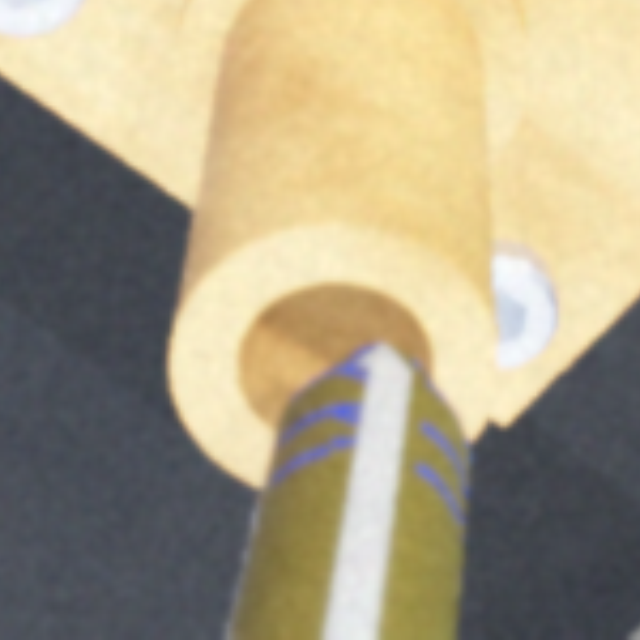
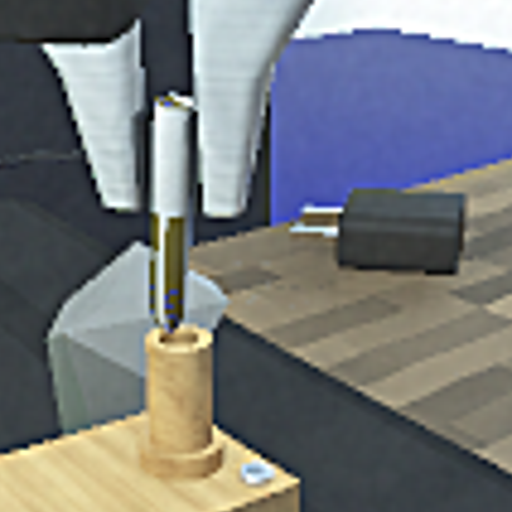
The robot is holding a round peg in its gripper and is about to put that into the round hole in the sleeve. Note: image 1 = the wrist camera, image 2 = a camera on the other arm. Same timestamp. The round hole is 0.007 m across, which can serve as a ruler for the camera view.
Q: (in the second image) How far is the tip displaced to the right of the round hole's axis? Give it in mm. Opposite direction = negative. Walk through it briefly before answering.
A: Tip at (168,327), round hole at (178,338)
Gap along the axis ≈ 2.2 mm
Pushed straight in, it lands at (168,338)
Its miss has a component of 10.3 px left
Scale that way ≈ 5.74 px/mm
Offset = 10.3 / 5.74 = 1.8 mm
Answer: -1.8

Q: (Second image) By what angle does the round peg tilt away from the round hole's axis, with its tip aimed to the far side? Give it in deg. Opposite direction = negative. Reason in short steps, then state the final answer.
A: If it were straight, the round peg would be seen about 66° from end-on
It's seen about 59° from end-on
Its back end leans 66 - 59 = 7° to the near side, so its tip points to the far side
Answer: 7

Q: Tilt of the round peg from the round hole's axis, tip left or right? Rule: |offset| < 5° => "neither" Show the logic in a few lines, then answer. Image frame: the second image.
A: Tip at (168,327)
30 mm back along its center line: (172,169)
If it were straight, that would be at (165,162)
The difference has a component of 7.0 px right
At about 6.06 px/mm, that's 7.0 / 6.06 = 1.2 mm
Its back end leans asin(1.2 / 30) = 2° that way, so its tip points left
Answer: neither
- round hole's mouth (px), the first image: (335,366)
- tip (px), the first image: (381,389)
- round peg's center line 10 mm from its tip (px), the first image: (352,573)
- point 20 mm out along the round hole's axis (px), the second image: (177,230)
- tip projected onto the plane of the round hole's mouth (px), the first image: (382,348)
